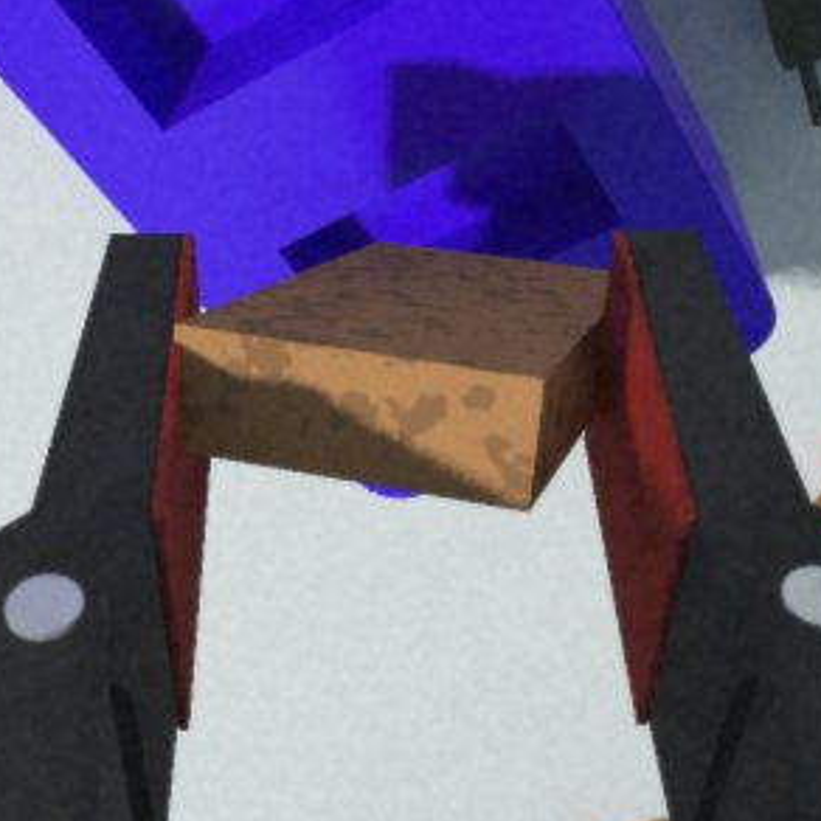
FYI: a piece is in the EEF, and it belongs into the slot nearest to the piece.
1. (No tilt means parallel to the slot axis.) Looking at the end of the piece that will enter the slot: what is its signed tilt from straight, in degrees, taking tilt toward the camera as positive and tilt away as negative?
-32°
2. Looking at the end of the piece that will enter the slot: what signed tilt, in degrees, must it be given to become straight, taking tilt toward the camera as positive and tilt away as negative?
32°
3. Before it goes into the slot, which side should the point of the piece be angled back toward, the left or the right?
It should be angled back toward the left.
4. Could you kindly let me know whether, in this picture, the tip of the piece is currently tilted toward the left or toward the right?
The tip is tilted toward the right.
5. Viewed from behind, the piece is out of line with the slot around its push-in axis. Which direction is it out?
Clockwise
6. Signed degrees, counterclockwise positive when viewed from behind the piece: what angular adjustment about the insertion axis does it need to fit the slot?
+32
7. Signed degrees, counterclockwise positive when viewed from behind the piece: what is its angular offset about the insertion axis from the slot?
-32
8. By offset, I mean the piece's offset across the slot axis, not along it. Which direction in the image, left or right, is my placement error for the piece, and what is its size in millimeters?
Right, 4.8 mm
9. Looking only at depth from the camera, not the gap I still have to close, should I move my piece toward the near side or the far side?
Toward the far side.
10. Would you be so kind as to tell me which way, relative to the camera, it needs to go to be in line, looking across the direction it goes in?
Away from the camera
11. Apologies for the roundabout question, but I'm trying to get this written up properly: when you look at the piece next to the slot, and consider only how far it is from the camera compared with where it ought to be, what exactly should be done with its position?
Move it farther from the camera
